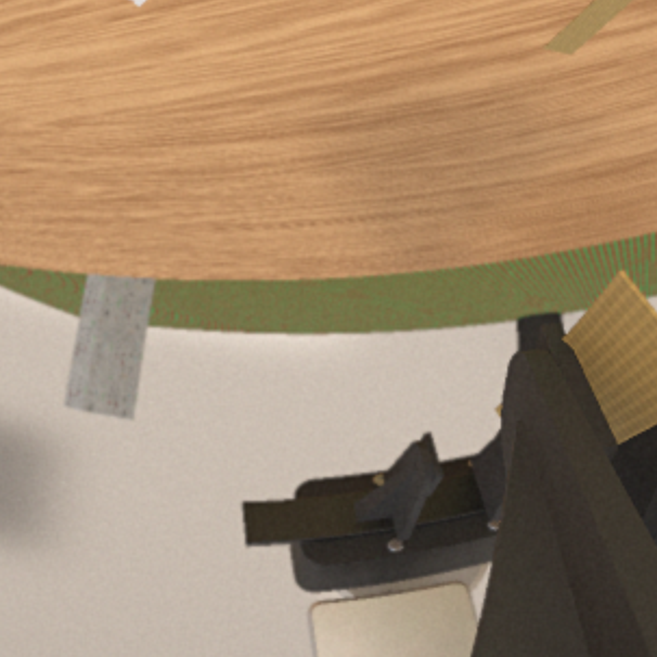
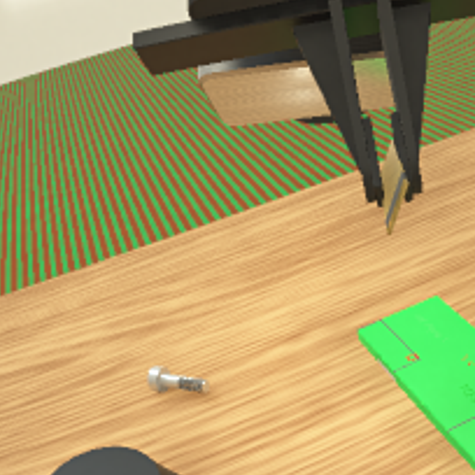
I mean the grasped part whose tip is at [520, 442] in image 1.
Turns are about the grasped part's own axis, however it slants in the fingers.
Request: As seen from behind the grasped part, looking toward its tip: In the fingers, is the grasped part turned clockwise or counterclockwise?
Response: counterclockwise

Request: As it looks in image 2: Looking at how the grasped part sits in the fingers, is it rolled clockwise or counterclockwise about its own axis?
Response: clockwise

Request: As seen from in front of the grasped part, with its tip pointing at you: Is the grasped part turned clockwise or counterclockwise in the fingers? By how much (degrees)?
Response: 27.8° clockwise
